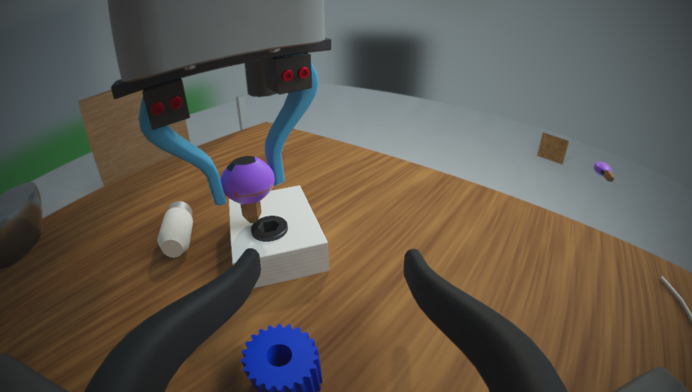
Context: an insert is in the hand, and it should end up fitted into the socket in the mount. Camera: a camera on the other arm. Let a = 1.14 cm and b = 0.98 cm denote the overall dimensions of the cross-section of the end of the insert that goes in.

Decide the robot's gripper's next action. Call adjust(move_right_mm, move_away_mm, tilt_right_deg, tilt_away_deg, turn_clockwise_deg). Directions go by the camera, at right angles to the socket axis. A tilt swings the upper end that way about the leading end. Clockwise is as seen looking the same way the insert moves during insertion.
adjust(8.3, -8.6, -3, 12, 0)
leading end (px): (252, 219)
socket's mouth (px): (268, 226)
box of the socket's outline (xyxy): [259, 220, 278, 232]
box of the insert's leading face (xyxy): [247, 215, 258, 223]
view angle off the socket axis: 54°
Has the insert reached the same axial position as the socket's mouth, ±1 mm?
yes
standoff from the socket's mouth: 1 mm
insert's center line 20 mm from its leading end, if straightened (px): (246, 189)
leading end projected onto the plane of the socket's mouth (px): (253, 220)
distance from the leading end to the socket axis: 12 mm
